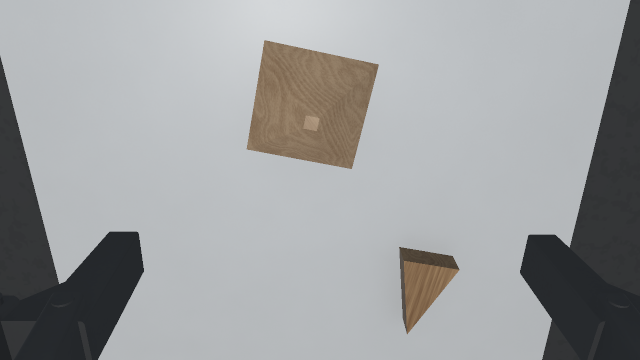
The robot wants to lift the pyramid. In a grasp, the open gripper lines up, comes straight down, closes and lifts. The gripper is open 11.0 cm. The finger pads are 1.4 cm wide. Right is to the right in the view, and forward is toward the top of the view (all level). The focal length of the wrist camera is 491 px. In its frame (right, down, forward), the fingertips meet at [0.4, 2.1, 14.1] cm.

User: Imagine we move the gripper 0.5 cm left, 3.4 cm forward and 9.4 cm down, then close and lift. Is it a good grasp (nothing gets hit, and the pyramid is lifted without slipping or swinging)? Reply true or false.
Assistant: false

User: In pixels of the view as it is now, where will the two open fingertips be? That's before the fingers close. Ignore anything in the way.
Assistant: [184, 65] and [437, 70]

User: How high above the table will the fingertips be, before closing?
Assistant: 1.5 cm

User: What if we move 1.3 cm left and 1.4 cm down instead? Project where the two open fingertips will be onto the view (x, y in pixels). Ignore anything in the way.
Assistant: [112, 229] and [465, 231]

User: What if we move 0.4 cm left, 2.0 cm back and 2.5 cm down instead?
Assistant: [160, 262] and [475, 263]

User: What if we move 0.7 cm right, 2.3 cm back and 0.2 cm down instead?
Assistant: [177, 313] and [531, 314]

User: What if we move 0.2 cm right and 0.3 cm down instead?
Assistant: [153, 245] and [527, 248]
